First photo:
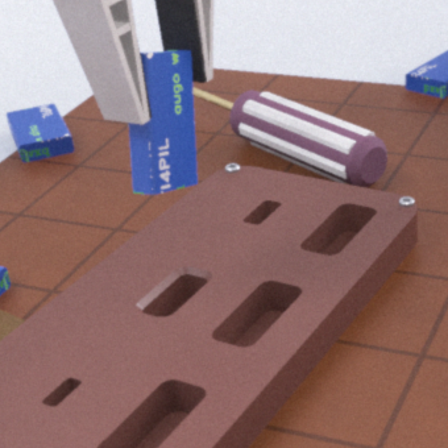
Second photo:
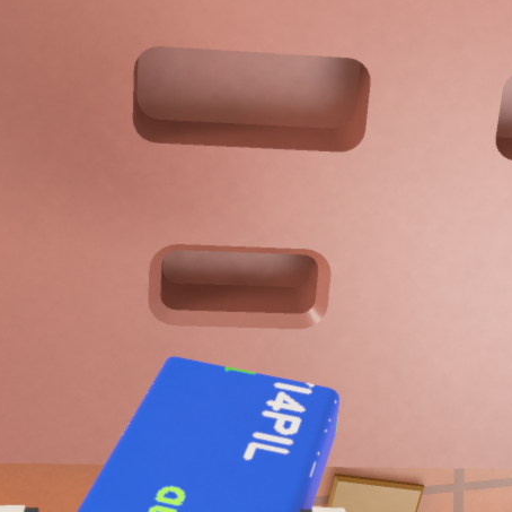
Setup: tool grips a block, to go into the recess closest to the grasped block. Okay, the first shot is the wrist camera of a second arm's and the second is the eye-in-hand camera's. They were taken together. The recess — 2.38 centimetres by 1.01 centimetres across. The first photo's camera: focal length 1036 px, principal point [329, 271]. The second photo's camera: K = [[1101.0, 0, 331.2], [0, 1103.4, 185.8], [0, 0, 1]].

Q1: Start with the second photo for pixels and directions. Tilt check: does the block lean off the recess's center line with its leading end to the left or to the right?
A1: right

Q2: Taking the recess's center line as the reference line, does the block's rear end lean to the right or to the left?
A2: left

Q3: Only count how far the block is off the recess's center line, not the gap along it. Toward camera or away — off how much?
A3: 2.7 mm toward the camera.

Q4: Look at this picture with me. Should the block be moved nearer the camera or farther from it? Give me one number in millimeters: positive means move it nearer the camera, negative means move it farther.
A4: -2.7 mm

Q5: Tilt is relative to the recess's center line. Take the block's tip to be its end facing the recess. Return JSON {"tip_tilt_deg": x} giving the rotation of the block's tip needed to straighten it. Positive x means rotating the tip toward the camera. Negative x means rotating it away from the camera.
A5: {"tip_tilt_deg": -5}

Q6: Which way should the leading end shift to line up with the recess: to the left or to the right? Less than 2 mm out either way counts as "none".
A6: none

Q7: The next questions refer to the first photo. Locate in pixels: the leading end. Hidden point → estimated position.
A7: [166, 188]

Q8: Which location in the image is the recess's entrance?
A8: [174, 290]

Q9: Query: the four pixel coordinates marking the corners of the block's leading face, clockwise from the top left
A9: [130, 193], [177, 182], [199, 183], [154, 194]

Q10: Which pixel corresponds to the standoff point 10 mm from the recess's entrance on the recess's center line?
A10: [170, 262]

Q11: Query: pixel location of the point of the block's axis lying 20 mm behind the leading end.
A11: [162, 117]

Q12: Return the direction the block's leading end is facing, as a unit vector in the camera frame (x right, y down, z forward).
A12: [0.02, 0.97, 0.23]

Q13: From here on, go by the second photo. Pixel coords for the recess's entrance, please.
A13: [240, 287]

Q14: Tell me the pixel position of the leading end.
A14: [250, 398]

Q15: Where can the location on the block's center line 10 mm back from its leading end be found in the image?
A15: [225, 452]

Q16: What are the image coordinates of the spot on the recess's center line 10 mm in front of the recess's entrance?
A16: [242, 318]

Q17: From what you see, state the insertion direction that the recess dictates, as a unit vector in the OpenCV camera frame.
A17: [-0.11, -0.36, 0.93]

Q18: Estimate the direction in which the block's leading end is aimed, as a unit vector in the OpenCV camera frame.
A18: [0.21, -0.44, 0.87]

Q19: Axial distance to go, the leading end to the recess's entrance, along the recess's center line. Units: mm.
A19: 35.5 mm

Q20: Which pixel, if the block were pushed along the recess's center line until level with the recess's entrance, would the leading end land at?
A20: [241, 271]

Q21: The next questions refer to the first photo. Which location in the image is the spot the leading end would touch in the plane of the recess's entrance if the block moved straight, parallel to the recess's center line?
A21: [182, 292]

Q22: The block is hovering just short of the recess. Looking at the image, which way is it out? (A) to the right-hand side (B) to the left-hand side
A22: A

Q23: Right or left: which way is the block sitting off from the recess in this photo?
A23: right
